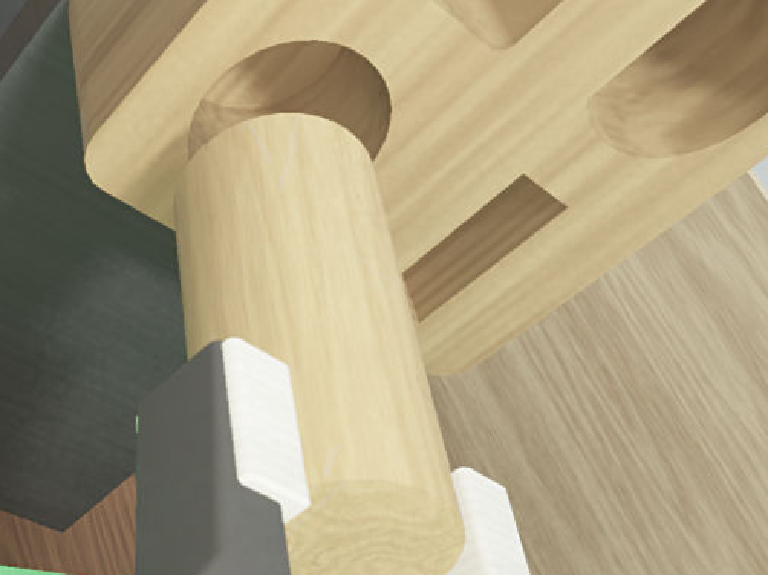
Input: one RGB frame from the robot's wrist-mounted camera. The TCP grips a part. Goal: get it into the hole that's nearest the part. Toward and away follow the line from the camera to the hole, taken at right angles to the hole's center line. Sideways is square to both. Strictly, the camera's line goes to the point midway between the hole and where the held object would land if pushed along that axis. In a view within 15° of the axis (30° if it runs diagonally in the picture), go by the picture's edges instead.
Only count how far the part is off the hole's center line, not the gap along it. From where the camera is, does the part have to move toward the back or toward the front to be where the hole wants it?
front
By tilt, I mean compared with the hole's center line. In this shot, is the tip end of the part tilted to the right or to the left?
It's tilted to the right.
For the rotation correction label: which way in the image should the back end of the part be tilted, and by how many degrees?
Right, 3°
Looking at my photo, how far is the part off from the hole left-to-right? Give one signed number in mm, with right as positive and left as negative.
-4.4 mm
